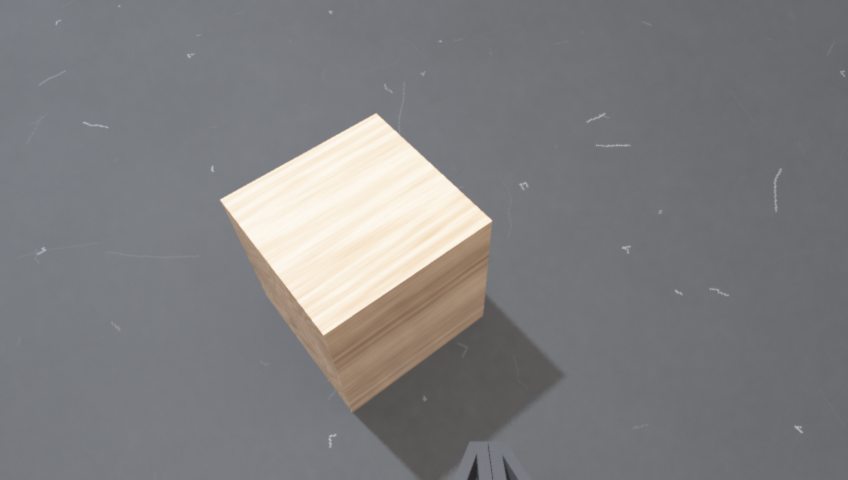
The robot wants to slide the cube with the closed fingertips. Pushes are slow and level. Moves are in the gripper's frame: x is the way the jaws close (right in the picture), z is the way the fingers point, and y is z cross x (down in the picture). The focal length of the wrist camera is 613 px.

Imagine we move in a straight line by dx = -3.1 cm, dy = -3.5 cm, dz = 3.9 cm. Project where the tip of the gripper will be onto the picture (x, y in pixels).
(379, 276)

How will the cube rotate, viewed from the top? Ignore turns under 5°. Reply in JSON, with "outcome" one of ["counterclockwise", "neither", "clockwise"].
{"outcome": "neither"}
